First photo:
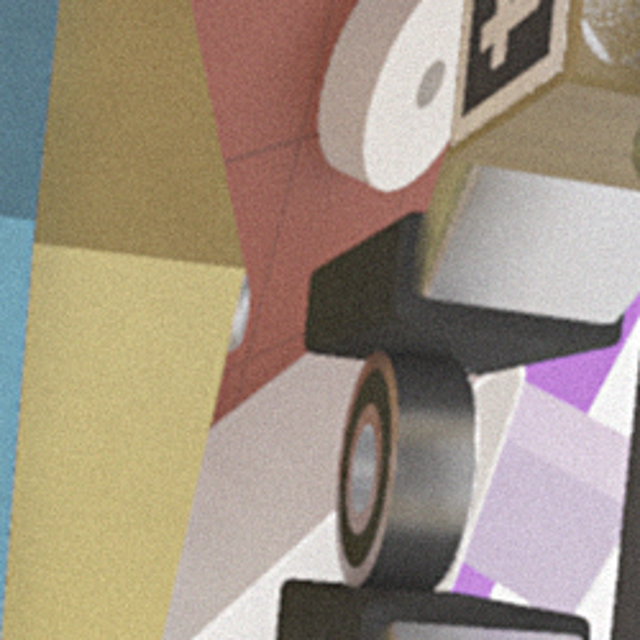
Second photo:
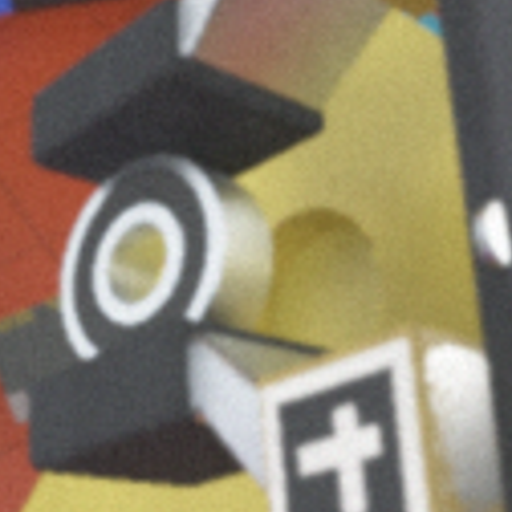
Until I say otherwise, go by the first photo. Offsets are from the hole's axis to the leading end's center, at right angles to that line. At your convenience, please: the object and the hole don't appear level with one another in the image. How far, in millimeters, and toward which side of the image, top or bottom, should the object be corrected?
Toward the bottom, 3.8 mm
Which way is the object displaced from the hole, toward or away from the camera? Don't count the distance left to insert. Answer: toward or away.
toward
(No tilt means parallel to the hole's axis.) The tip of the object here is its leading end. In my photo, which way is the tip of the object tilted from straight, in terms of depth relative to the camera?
Away from the camera
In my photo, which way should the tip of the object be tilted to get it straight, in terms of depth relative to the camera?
Toward the camera
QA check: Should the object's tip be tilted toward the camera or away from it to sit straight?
The tip should be tilted 4° toward the camera.
